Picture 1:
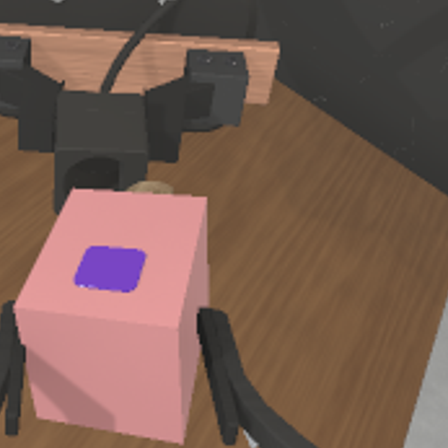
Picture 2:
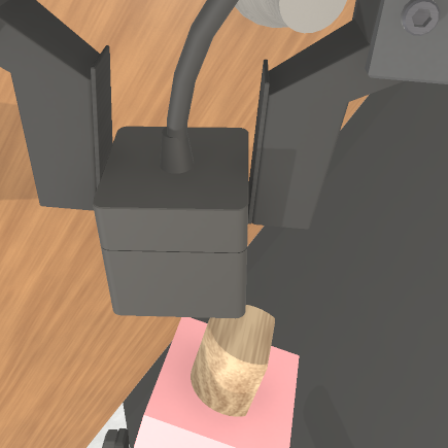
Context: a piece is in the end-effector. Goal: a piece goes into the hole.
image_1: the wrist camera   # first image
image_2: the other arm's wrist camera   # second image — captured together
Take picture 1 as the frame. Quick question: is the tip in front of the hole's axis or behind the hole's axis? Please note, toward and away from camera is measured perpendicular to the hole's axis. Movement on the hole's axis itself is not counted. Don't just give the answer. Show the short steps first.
Picture 1: tip at (154, 208), hole at (99, 185)
Picture 2: tip at (249, 332), hole at (184, 270)
Let g be the gap along the axis, d the offset away from picture 1's camera, and s the offset to the right in picture 1
s ≈ 12.8 mm
In picture 1 it looks 5.7 mm out along the axis: 0.68 g + 0.73 d - 0.04 s = 5.7
In picture 2 it looks 12.8 mm out along the axis: 0.7 g - 0.68 d + 0.19 s = 12.8
Solving: g = 12.1 mm, d = -2.8 mm
Final answer: In front
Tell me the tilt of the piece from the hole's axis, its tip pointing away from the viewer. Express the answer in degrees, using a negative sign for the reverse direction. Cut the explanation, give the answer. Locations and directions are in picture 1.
+9
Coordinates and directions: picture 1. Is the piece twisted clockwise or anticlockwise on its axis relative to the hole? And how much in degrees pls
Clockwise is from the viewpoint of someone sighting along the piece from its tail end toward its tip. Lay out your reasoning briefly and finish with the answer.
Across its tip, its midline runs from (128, 206) to (180, 210)
Matched to the hole, that would run from (128, 203) to (180, 214)
So it's rolled about 10° anticlockwise
Final answer: Anticlockwise, 10°
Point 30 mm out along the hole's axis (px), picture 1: (101, 278)
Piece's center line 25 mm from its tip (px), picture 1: (131, 279)
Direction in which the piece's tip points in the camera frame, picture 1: [0.30, -0.54, 0.79]
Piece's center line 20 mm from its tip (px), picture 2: (222, 399)
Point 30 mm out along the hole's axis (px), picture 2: (191, 367)
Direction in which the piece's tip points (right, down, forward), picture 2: [0.26, -0.82, -0.51]
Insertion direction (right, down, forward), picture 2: [-0.01, -0.78, -0.62]
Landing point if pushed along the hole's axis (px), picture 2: (251, 289)
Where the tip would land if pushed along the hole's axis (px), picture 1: (150, 174)
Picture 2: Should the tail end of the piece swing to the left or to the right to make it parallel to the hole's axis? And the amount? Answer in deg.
Right, 16°
